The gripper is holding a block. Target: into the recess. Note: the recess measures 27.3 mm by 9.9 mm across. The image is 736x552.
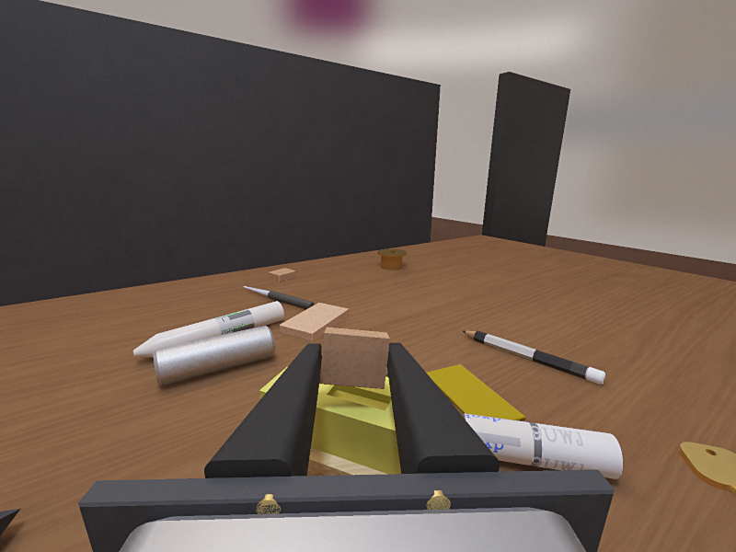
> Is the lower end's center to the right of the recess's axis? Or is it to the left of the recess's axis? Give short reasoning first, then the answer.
Lower end at [351, 382], recess at [359, 395]
Gap along the axis ≈ 10.2 mm
Pushed straight in, it lands at [352, 403]
Its miss has a component of 7.4 px to the left
Scale that way ≈ 2.34 px/mm
Offset = 7.4 / 2.34 = 3.2 mm
Answer: Left

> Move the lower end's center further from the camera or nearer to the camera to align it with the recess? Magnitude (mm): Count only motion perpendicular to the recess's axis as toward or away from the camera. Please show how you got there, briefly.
Lower end at [351, 382], recess at [359, 395]
Gap along the axis ≈ 10.2 mm
Pushed straight in, it lands at [352, 403]
Its miss has a component of 8.2 px nearer to the camera
Scale that way ≈ 1.48 px/mm
Offset = 8.2 / 1.48 = 5.5 mm
Answer: 5.5 mm further

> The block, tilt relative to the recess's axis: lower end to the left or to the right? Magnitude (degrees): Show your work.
Lower end at [351, 382]
20 mm back along its center line: [356, 335]
If it were straight, that would be at [351, 338]
The difference has a component of 4.9 px to the right
At about 2.5 px/mm, that's 4.9 / 2.5 = 2.0 mm
Its top leans asin(2.0 / 20) = 6° that way, so its lower end points to the left
Answer: 6 degrees left

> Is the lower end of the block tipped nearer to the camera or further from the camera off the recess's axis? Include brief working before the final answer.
Lower end at [351, 382]
20 mm back along its center line: [356, 335]
If it were straight, that would be at [351, 338]
The difference has a component of 5.0 px further from the camera
At about 1.15 px/mm, that's 5.0 / 1.15 = 4.3 mm
Its top leans asin(4.3 / 20) = 12° that way, so its lower end points nearer to the camera
Answer: Nearer

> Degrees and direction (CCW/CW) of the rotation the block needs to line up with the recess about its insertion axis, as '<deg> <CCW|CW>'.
24 CW

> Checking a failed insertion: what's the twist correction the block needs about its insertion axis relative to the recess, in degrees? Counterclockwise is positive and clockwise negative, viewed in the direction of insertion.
-24°

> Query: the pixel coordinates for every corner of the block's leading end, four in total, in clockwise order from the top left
[322, 376], [381, 381], [383, 389], [320, 384]
